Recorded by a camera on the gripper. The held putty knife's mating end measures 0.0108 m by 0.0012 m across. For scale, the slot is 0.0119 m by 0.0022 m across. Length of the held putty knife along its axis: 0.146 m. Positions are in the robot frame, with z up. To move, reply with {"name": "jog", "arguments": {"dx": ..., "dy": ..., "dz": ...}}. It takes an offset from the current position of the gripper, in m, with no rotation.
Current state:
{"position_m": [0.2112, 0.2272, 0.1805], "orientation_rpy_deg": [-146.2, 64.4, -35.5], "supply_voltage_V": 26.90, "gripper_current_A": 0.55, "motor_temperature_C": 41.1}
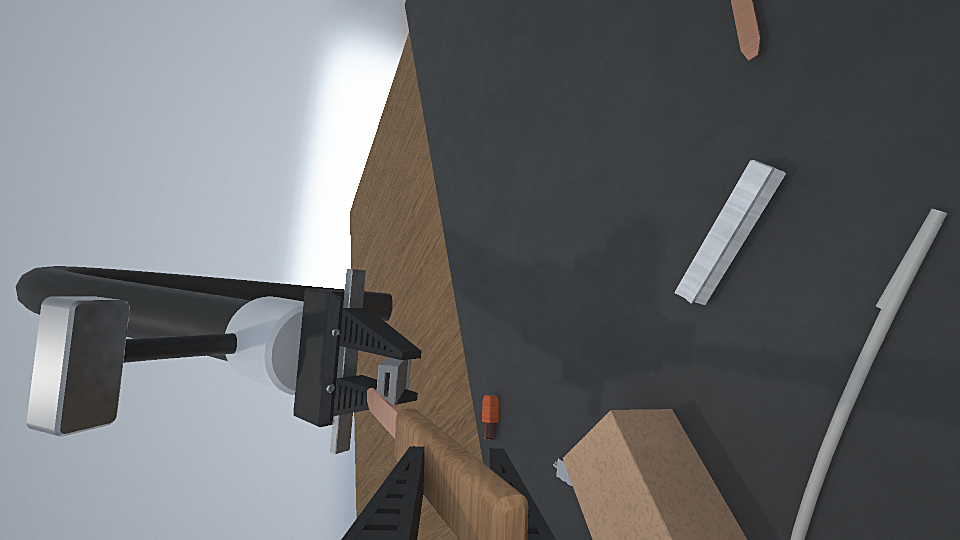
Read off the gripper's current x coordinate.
0.2112 m
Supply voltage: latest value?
26.90 V
